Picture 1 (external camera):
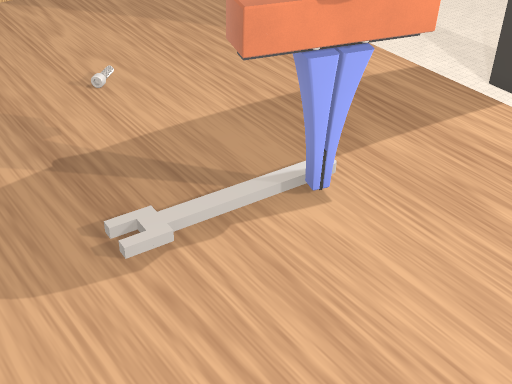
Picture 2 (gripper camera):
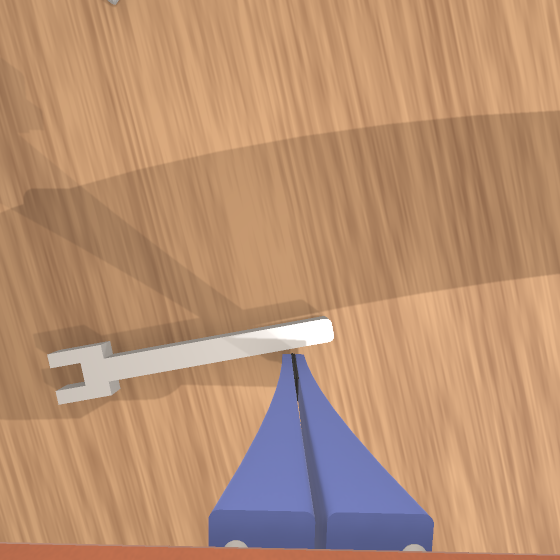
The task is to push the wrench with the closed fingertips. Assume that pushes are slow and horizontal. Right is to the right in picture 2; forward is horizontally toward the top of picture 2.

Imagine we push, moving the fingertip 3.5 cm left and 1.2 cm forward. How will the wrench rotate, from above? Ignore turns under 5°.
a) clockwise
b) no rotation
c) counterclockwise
c

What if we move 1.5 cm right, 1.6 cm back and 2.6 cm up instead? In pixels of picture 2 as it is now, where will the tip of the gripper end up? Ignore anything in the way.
(322, 409)
